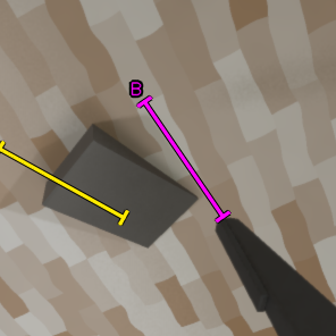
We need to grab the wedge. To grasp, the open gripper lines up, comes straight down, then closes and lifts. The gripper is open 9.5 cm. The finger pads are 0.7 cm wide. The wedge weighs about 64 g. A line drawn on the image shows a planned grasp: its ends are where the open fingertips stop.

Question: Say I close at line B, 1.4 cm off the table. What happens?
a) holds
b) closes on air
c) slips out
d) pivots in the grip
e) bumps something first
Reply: b
